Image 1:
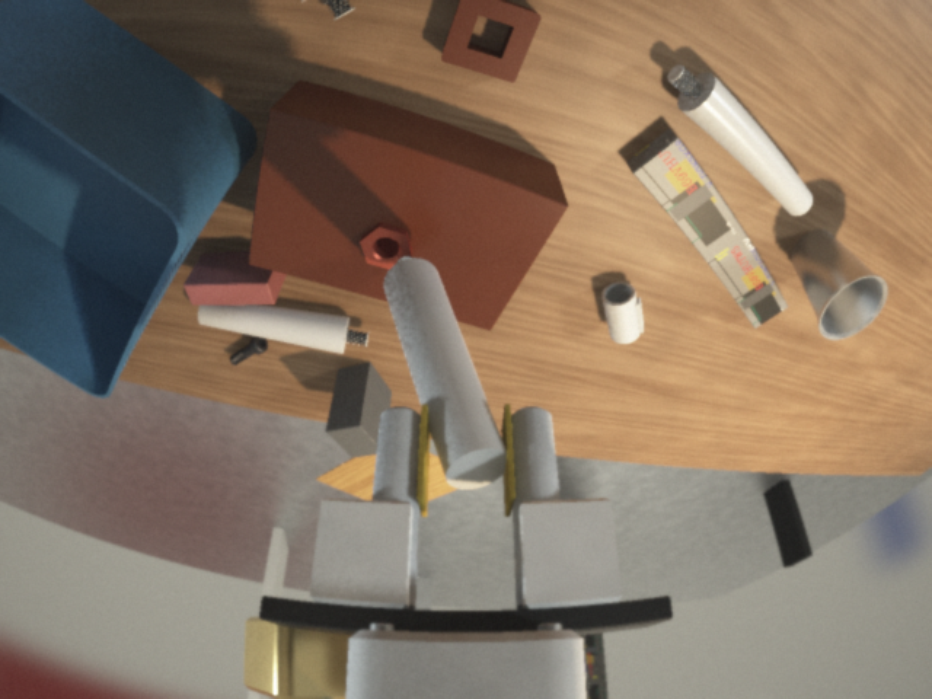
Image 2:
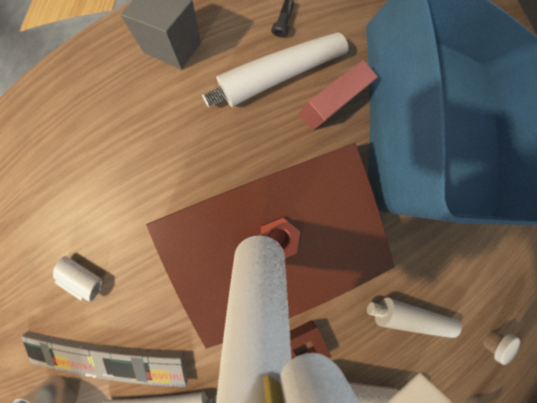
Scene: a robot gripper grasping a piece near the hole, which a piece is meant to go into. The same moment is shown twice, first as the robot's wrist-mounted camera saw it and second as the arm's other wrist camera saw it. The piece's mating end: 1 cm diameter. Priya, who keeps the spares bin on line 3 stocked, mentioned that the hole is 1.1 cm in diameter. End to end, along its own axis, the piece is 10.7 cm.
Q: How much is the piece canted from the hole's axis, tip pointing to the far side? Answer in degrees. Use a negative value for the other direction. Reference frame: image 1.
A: 11

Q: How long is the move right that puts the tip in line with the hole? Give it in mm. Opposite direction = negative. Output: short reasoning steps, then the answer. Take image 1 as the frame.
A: Tip at (406, 266), hole at (386, 249)
Gap along the axis ≈ 4.1 mm
Pushed straight in, it lands at (406, 260)
Its miss has a component of 22.6 px right
Scale that way ≈ 2.33 px/mm
Offset = 22.6 / 2.33 = 9.7 mm
Answer: -9.7

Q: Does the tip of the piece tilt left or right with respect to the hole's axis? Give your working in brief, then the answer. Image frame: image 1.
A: Tip at (406, 266)
50 mm back along its center line: (430, 337)
If it were straight, that would be at (393, 355)
The difference has a component of 32.8 px right
At about 2.87 px/mm, that's 32.8 / 2.87 = 11.4 mm
Its tail end leans asin(11.4 / 50) = 13° that way, so its tip points left
Answer: Left

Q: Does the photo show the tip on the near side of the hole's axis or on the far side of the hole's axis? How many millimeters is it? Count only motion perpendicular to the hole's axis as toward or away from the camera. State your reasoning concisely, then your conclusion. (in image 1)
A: Image 1: tip at (406, 266), hole at (386, 249)
Image 2: tip at (260, 244), hole at (279, 240)
Let g be the gap along the axis, d the offset away from image 1's camera, and s the offset to the right in image 1
s ≈ 9.7 mm
In image 1 it looks 5.4 mm out along the axis: 0.6 g + 0.8 d - 0.03 s = 5.4
In image 2 it looks -5.0 mm out along the axis: 0.23 g - 0.95 d - 0.22 s = -5.0
Solving: g = 4.1 mm, d = 4.0 mm
Answer: Far side, 4.0 mm

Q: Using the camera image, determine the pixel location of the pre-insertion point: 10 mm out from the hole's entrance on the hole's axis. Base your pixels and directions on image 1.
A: (383, 263)

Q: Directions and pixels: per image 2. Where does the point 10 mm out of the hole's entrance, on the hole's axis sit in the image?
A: (282, 243)

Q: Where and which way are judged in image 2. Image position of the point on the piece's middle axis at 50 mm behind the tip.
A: (257, 310)

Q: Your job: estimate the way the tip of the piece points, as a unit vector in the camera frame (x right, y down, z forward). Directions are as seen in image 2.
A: [-0.01, -0.31, 0.95]

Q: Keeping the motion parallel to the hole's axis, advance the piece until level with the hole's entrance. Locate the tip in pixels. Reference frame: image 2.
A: (259, 242)

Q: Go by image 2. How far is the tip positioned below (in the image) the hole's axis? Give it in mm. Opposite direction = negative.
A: 1.2

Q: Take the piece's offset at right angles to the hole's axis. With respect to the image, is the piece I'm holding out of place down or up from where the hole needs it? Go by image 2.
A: down
